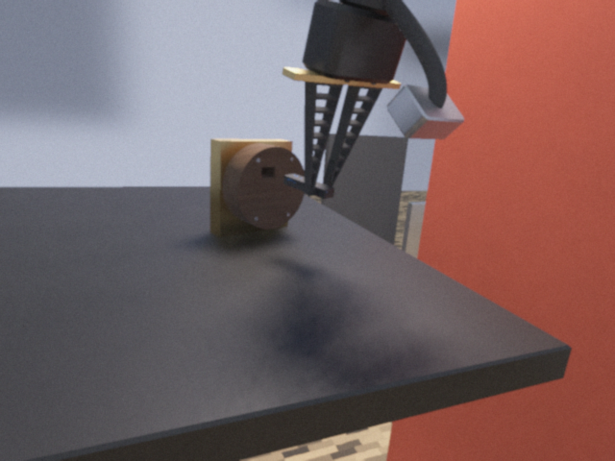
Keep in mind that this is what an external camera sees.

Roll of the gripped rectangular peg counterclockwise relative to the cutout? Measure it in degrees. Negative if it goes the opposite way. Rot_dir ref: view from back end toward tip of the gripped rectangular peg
2
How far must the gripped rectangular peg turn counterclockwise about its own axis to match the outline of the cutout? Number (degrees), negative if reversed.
-2
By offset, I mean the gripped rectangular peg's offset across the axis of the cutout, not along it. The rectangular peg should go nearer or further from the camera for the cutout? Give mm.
Nearer, 4 mm.
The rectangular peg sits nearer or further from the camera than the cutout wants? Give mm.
Further, 4 mm.
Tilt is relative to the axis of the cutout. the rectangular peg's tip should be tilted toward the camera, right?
no
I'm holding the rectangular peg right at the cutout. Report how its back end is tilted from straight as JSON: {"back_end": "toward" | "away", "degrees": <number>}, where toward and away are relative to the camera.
{"back_end": "away", "degrees": 8}
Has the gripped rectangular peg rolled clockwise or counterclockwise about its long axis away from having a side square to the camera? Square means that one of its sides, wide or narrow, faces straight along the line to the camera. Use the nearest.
Counterclockwise
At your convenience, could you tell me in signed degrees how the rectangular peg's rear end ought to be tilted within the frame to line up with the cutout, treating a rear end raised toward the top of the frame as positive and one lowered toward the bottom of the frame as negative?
+4°
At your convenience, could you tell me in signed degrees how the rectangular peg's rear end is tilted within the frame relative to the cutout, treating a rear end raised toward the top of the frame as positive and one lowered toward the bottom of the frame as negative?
-4°
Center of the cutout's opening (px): x=268, y=172
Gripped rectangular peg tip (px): x=288, y=178
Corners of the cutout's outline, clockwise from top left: x=262, y=167, x=275, y=167, x=274, y=177, x=261, y=178
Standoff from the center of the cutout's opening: 32 mm
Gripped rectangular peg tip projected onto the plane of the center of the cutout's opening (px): x=271, y=173
